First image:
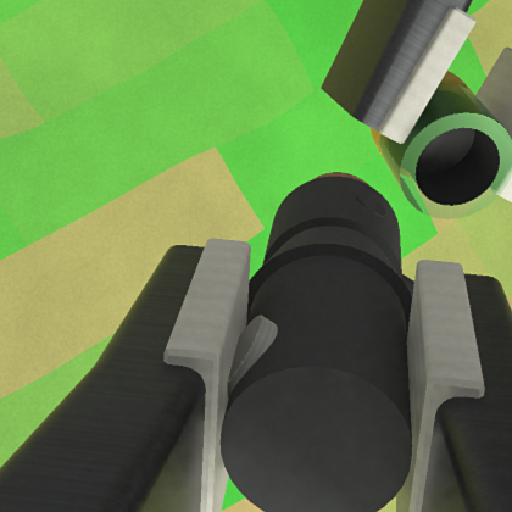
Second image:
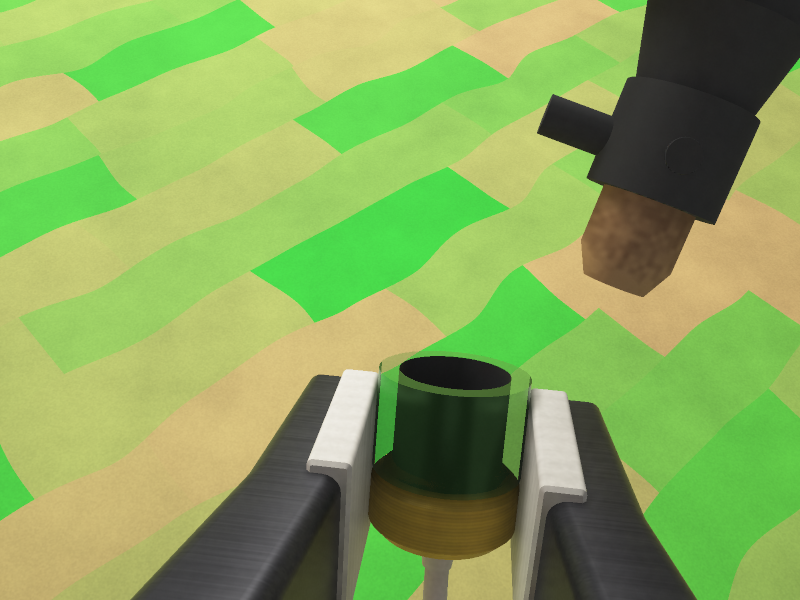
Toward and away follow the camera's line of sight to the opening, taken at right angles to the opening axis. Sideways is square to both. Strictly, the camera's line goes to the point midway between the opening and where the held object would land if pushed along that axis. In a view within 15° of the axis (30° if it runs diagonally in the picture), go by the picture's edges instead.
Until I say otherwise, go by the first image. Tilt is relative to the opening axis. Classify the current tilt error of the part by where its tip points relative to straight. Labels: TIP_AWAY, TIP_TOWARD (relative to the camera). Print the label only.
TIP_AWAY
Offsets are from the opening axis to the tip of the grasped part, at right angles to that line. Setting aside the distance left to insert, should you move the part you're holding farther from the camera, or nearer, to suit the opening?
Farther
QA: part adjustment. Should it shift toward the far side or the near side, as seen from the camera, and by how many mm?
Far side, 14.1 mm
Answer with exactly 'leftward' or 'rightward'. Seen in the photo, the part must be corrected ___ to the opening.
rightward
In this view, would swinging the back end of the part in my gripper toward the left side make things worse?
Yes
